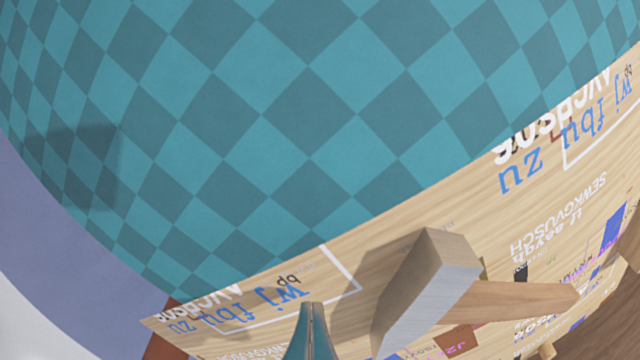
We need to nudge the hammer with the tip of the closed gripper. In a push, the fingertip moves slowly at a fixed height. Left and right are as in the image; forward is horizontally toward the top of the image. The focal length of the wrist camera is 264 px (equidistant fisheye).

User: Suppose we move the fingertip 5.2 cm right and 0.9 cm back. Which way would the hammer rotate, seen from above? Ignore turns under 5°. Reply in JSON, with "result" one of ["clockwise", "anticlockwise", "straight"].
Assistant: {"result": "straight"}

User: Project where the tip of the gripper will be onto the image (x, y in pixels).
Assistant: (414, 308)

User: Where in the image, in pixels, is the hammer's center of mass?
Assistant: (431, 301)

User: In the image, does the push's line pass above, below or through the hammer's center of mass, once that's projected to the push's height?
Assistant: Through it
